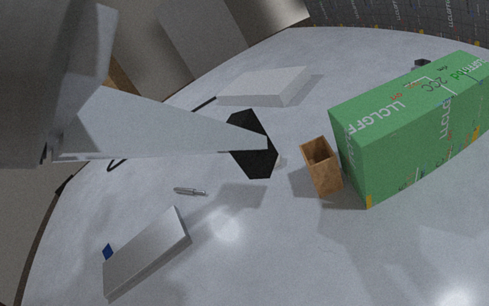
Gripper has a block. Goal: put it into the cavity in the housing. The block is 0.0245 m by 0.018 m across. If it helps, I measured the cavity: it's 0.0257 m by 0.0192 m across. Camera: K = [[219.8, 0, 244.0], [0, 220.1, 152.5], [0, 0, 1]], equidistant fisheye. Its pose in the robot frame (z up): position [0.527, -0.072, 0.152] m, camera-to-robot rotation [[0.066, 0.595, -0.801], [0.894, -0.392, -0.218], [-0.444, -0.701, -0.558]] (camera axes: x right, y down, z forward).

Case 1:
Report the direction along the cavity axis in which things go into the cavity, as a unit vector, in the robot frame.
[0.00, 0.00, -1.00]
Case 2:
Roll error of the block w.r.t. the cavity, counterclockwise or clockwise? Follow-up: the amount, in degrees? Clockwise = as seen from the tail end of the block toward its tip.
27° clockwise
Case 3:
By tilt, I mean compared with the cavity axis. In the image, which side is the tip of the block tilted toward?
Right
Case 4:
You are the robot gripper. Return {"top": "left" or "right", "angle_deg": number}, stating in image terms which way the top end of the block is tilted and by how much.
{"top": "left", "angle_deg": 3}
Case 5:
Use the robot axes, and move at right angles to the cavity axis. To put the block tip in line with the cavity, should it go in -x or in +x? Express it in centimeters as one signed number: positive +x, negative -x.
0.05
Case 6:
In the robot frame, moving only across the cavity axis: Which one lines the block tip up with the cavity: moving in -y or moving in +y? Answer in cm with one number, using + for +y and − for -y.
4.18
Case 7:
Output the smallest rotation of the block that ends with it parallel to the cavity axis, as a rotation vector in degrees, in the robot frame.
[-3, 2, 0]
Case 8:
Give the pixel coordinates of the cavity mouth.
(316, 150)
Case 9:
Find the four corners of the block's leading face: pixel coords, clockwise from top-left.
(260, 157), (278, 155), (269, 178), (250, 179)
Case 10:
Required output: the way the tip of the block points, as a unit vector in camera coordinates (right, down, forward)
[0.49, 0.70, 0.52]
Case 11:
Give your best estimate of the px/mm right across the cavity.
1.3
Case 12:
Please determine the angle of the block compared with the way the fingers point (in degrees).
44
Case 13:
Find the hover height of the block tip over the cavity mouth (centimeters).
0.47
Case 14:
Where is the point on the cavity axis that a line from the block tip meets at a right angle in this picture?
(314, 146)
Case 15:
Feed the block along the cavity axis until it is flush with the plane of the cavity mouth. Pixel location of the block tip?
(267, 171)
